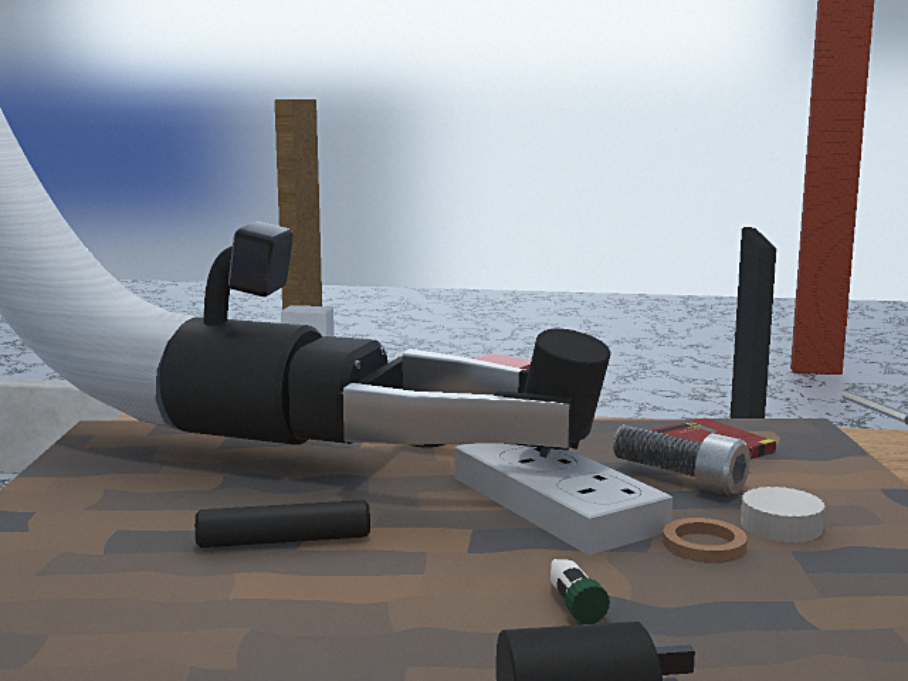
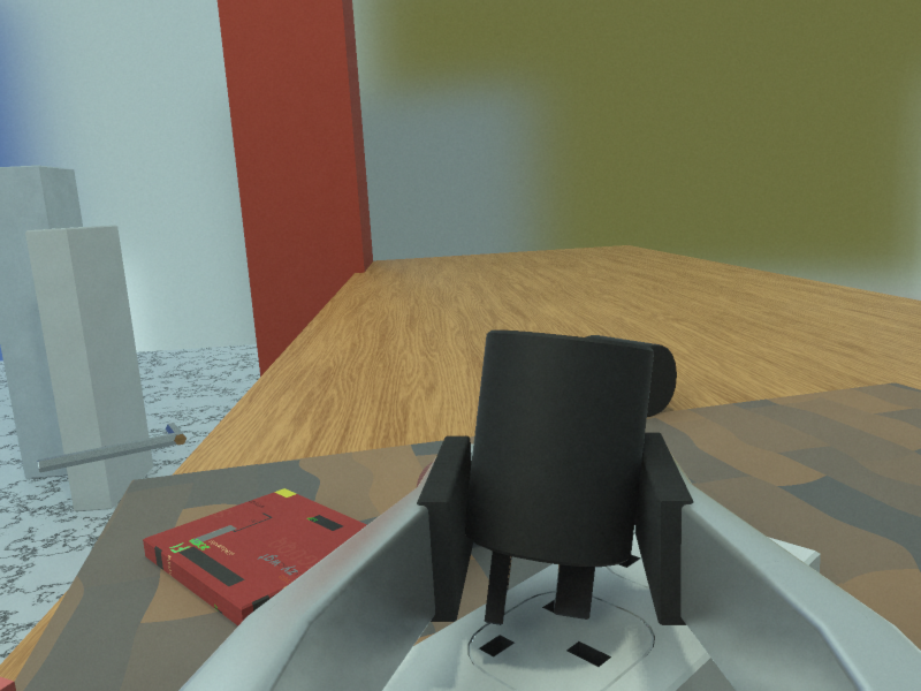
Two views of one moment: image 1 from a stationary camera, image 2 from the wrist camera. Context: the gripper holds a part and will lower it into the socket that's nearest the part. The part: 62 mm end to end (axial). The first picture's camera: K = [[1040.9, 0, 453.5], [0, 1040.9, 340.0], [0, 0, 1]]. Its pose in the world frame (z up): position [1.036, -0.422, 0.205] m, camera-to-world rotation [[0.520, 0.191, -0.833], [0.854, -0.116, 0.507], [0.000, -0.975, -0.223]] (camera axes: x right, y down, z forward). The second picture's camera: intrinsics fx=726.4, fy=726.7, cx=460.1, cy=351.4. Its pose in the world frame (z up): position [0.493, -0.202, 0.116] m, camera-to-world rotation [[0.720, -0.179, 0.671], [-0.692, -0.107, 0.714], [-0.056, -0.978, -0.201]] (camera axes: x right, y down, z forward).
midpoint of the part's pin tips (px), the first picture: (548, 448)
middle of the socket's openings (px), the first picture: (537, 458)
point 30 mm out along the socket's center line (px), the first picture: (538, 404)
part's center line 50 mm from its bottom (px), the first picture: (568, 366)
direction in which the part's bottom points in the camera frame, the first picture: [-0.17, 0.89, 0.42]
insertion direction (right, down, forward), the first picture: [0.00, 0.97, 0.22]
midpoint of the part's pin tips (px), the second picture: (538, 610)
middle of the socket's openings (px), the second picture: (561, 640)
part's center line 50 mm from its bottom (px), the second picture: (563, 393)
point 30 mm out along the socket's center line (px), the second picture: (557, 515)
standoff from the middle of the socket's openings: 4.8 mm
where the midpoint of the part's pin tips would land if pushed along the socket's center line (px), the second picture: (539, 628)
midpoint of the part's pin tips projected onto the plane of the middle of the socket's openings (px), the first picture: (548, 456)
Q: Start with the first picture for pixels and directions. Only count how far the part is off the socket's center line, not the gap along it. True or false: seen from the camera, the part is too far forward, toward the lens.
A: False
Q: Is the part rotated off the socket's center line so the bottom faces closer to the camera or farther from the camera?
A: farther
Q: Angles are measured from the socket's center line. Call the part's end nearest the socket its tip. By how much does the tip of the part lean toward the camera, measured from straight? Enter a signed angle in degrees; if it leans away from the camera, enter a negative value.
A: -11.6°
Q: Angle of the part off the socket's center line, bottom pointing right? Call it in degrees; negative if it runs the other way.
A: -11.0
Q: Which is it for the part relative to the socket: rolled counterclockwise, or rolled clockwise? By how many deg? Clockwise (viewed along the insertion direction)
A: counterclockwise, 39.4°
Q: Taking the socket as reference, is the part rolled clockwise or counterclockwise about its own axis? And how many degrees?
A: counterclockwise, 39.4°
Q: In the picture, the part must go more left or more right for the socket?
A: More left
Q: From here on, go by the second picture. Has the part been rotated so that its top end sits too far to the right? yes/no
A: yes
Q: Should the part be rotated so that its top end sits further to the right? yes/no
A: no
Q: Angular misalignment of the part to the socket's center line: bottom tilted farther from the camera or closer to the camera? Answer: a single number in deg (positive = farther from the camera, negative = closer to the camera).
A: -13.4
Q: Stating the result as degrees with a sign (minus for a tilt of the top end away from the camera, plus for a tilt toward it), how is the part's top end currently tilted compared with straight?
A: -13.4°
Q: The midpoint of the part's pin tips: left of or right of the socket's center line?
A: left
